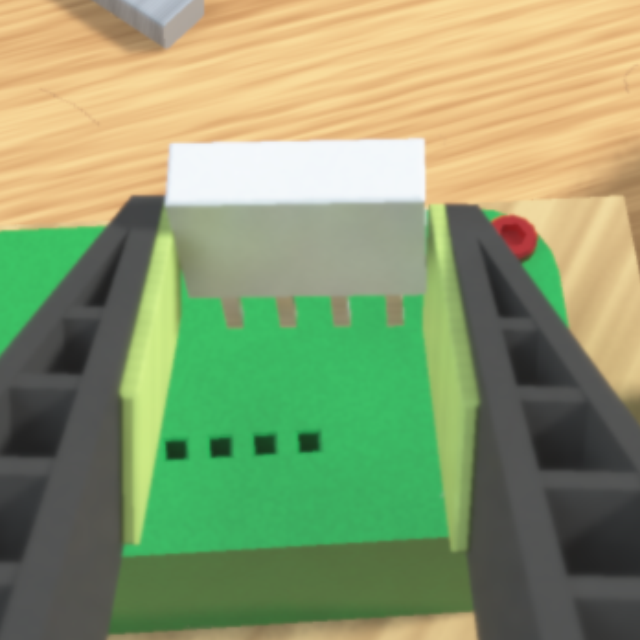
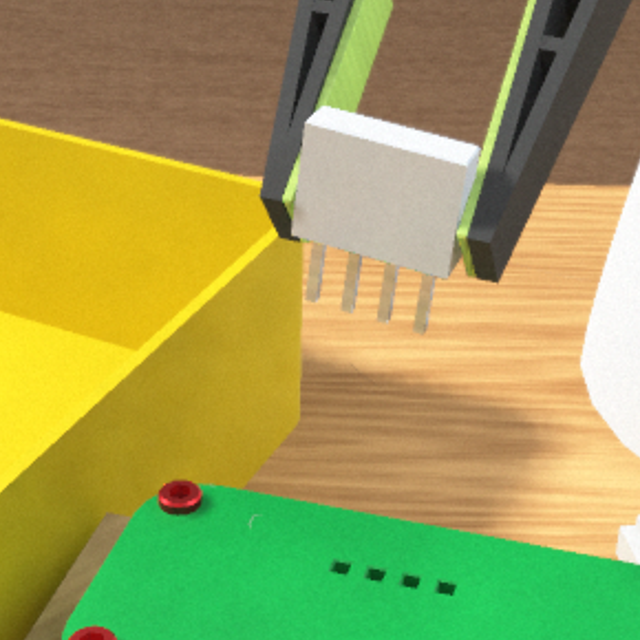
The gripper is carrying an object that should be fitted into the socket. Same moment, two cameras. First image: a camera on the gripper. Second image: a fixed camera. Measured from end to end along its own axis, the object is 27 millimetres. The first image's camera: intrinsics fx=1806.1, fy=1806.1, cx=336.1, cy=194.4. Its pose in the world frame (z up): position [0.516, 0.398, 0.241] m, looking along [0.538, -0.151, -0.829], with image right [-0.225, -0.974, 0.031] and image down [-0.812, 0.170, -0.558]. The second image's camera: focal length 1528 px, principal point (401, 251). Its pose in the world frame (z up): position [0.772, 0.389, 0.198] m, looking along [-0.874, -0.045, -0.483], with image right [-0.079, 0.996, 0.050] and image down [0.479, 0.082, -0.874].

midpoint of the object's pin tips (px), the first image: (315, 319)
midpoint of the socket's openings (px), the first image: (242, 445)
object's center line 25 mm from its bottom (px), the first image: (296, 179)
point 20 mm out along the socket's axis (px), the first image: (240, 360)
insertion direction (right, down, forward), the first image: [-0.03, 0.56, 0.83]
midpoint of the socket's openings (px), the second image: (393, 576)
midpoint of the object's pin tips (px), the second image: (365, 314)
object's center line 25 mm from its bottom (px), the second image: (391, 144)
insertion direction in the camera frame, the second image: [-0.05, 0.87, 0.48]
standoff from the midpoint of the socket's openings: 38 mm
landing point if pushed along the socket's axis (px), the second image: (355, 540)
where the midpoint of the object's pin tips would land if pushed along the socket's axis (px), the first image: (308, 489)
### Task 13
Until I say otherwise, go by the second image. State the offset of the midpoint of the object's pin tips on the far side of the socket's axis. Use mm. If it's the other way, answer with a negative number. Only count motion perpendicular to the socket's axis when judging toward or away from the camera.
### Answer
7
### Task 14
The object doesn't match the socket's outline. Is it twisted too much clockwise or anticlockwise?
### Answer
clockwise
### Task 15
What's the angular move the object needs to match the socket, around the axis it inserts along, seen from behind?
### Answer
5 degrees counterclockwise
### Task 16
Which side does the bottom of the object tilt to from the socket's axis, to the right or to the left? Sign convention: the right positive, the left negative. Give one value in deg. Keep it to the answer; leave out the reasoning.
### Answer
-5
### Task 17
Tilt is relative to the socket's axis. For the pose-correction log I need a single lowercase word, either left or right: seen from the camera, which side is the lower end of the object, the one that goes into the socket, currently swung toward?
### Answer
left
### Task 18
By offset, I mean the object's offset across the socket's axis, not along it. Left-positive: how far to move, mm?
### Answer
-6 mm
